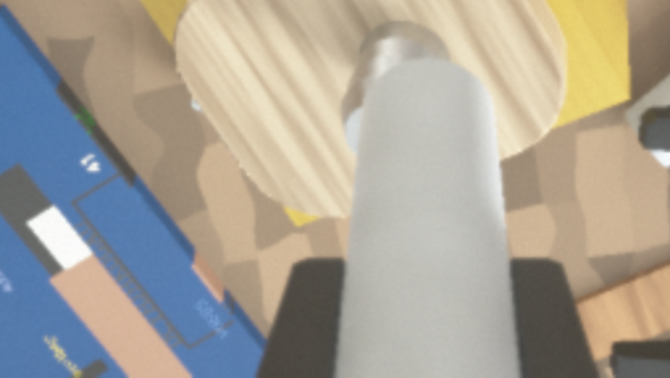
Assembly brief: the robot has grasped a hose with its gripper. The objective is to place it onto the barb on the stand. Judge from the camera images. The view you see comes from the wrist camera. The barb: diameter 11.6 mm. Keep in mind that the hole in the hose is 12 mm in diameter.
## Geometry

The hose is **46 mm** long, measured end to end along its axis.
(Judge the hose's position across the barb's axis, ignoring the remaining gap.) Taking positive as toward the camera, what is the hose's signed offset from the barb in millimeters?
+5 mm

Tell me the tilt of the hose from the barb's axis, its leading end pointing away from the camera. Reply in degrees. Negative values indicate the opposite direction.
6

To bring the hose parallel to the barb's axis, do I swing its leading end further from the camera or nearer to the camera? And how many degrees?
6° nearer

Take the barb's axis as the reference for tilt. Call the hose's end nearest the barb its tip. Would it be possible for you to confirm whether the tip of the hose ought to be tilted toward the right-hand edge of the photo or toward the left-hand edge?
It ought to be tilted toward the right-hand edge.

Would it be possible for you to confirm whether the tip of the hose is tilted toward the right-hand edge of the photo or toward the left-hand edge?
It is tilted toward the left-hand edge.
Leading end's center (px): [427, 116]
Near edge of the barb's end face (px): [392, 103]
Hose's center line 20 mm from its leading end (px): [427, 236]
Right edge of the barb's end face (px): [423, 146]
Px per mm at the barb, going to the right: 8.9
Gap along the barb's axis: 2 mm
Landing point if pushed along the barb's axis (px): [429, 107]
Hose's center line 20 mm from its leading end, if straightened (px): [397, 248]
